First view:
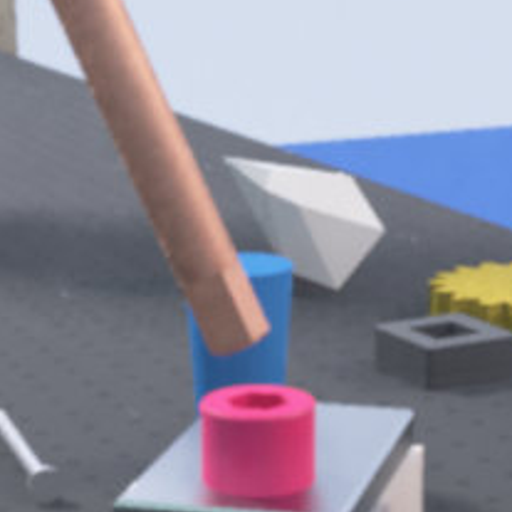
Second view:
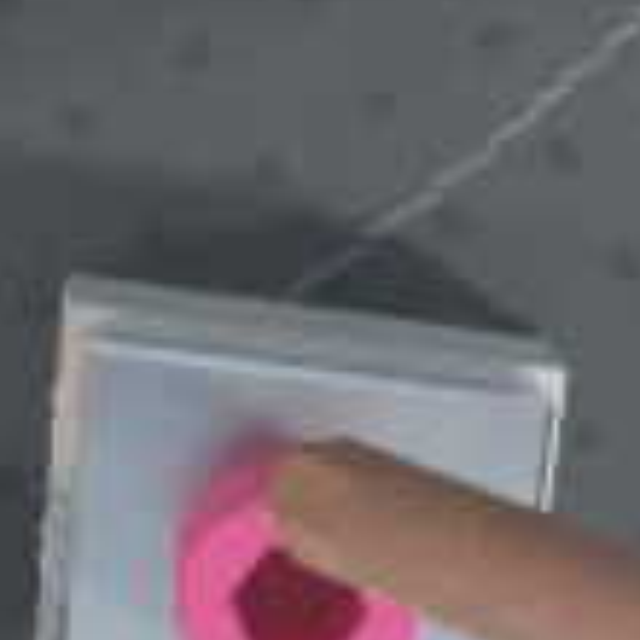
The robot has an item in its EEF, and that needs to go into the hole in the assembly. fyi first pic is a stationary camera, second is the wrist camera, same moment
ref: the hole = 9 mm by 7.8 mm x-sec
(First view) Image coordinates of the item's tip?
(241, 344)
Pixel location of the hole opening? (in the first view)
(258, 401)
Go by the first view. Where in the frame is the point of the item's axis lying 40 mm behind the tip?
(108, 49)
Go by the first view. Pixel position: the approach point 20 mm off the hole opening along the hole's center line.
(257, 252)
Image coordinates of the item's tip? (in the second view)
(318, 497)
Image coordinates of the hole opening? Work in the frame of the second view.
(298, 607)
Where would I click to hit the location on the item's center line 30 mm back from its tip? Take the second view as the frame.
(579, 605)
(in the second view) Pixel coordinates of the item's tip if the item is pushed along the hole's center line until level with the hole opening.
(308, 461)
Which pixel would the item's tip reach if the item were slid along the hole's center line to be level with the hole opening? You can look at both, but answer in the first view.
(242, 421)
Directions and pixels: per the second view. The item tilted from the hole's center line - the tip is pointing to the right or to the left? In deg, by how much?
left, 23.6°
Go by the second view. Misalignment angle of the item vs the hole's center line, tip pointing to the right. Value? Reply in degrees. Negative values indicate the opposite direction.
-23.6
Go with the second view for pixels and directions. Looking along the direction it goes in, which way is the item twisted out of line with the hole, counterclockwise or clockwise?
It's twisted 11.8° counterclockwise out of line.
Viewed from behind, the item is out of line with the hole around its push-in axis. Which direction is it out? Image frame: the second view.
Counterclockwise
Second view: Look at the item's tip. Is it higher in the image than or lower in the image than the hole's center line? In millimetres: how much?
higher, 9.4 mm
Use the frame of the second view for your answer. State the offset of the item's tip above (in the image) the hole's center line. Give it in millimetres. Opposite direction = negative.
9.4
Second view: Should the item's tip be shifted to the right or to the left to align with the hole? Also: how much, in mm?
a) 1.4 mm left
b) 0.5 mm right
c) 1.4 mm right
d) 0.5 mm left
a
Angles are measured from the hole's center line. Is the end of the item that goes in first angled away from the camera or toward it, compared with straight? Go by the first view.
toward
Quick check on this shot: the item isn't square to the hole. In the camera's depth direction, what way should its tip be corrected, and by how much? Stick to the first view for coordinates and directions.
Away from the camera, 3.2°
